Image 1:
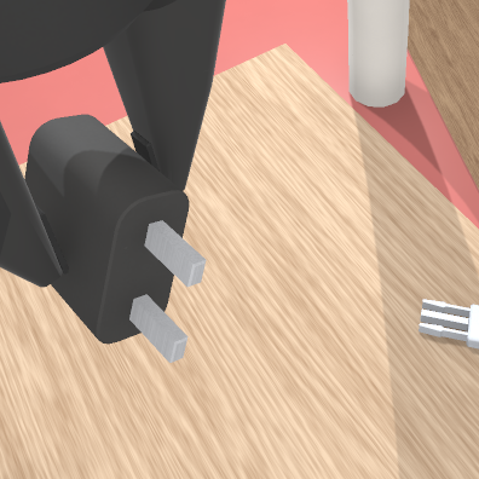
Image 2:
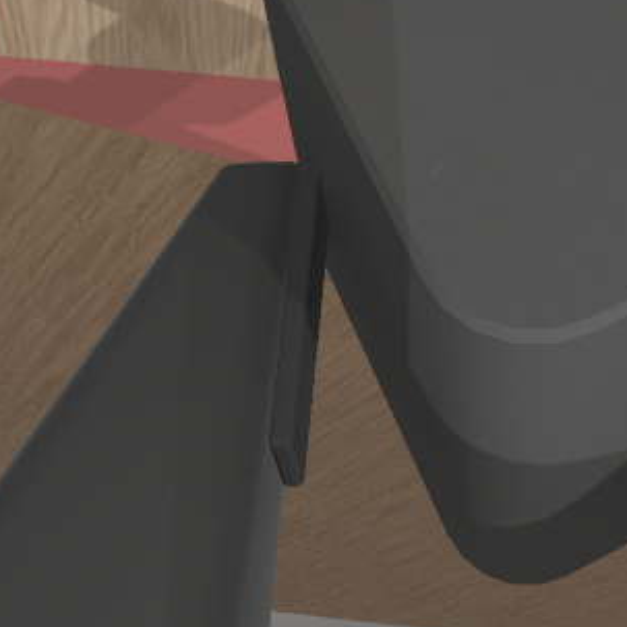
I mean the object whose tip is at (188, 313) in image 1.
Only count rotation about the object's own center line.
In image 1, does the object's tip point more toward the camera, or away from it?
toward
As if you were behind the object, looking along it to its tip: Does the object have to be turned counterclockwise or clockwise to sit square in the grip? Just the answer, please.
clockwise
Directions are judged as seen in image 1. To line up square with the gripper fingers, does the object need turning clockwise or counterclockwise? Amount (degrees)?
counterclockwise, 27°
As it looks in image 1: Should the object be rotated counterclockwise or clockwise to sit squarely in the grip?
counterclockwise
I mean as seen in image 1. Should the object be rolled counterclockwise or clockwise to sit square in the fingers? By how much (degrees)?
counterclockwise, 27°
